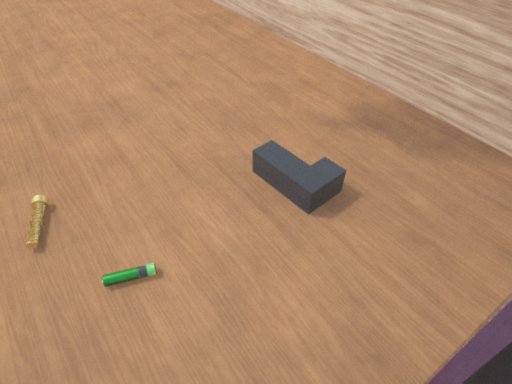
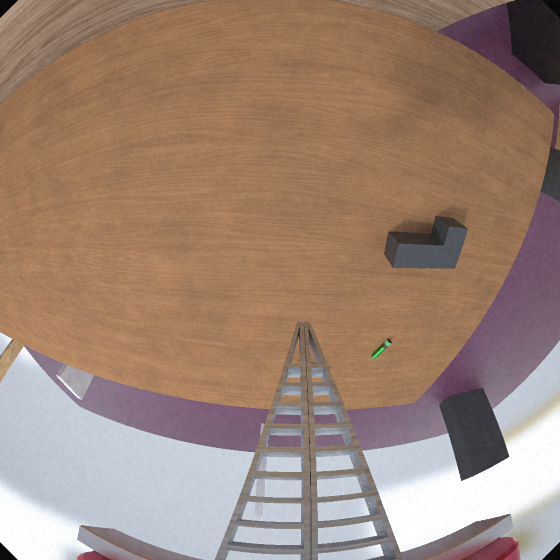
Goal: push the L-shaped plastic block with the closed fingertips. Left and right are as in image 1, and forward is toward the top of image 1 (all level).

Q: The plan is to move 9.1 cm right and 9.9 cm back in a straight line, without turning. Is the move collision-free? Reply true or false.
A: true
